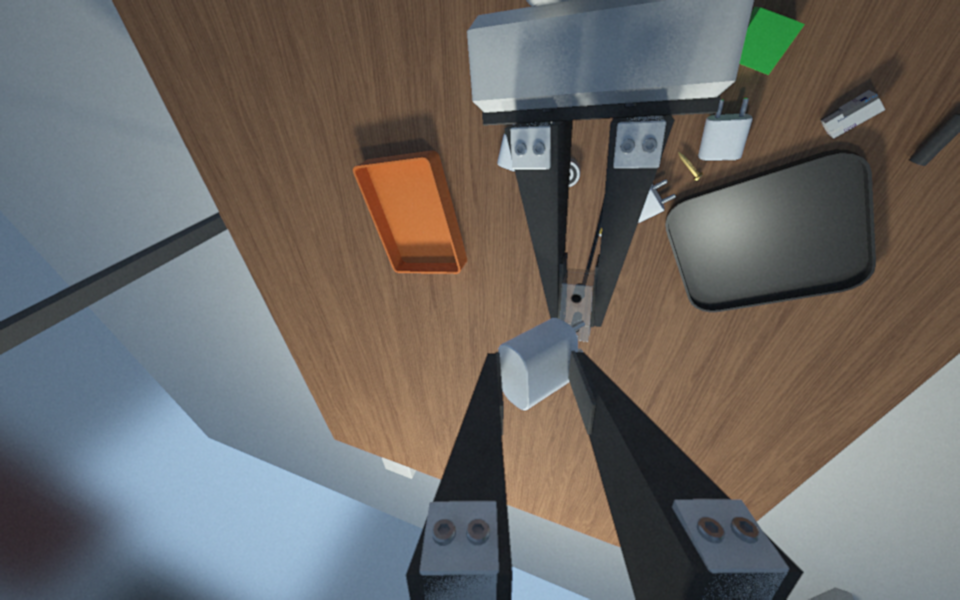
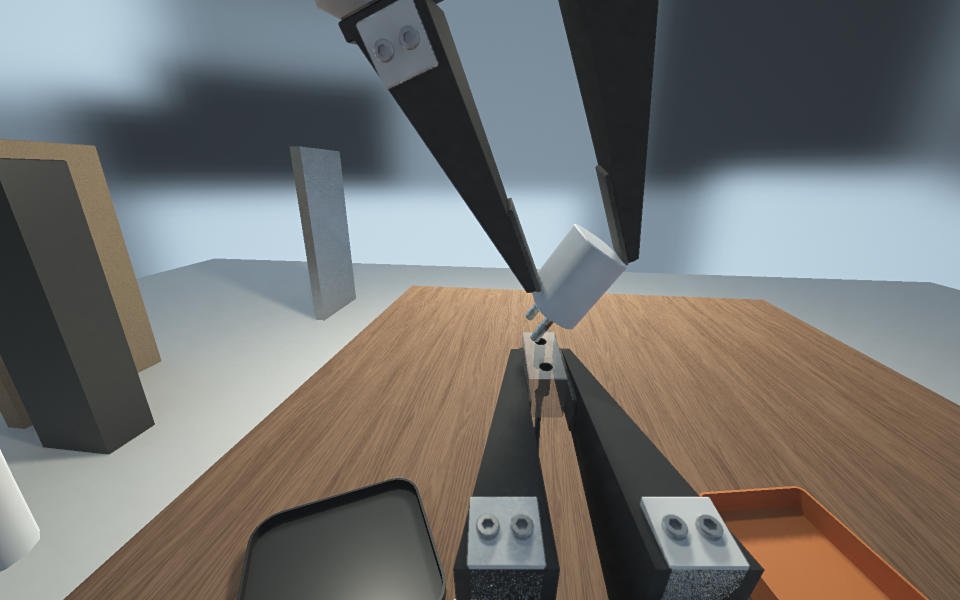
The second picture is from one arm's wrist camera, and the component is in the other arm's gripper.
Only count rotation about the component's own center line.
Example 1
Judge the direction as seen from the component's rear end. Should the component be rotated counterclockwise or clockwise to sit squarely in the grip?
Clockwise
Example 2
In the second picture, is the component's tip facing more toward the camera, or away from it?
Away
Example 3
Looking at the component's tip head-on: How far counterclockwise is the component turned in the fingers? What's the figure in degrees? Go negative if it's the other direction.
-7
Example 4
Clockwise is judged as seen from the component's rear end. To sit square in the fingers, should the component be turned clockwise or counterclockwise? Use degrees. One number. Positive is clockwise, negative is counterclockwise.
+7
